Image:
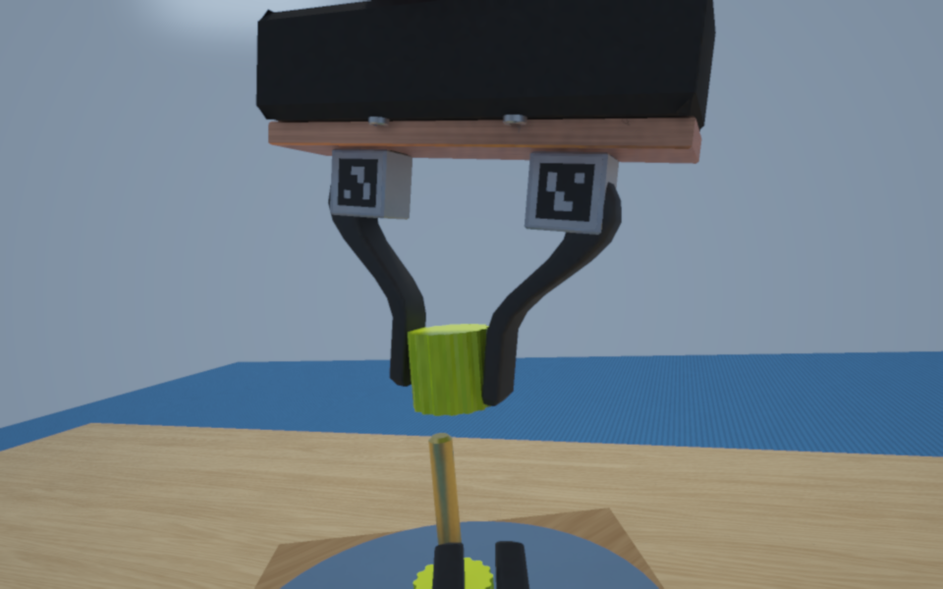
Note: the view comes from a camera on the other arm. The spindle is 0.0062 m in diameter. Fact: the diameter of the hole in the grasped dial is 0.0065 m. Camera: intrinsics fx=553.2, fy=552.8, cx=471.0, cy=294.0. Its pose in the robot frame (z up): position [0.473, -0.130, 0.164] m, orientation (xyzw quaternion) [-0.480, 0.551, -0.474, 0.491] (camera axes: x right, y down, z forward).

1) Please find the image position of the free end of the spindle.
(440, 435)

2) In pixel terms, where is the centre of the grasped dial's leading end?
(454, 404)

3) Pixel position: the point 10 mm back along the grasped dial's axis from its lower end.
(451, 366)

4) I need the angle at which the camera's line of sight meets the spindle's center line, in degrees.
72

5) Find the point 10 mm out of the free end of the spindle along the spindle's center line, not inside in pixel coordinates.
(436, 397)

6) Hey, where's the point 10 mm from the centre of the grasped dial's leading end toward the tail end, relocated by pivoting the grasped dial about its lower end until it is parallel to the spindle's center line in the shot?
(450, 366)

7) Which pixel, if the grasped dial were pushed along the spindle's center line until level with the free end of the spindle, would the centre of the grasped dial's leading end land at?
(456, 433)

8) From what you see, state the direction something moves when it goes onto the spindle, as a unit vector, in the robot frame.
[0.00, 0.00, -1.00]

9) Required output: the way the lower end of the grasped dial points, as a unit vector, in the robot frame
[-0.01, 0.01, -1.00]

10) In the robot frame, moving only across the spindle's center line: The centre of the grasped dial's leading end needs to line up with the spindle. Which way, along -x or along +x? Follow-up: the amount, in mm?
0.5 mm -x

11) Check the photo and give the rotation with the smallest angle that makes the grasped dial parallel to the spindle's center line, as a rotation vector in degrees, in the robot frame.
[-1, -1, 0]
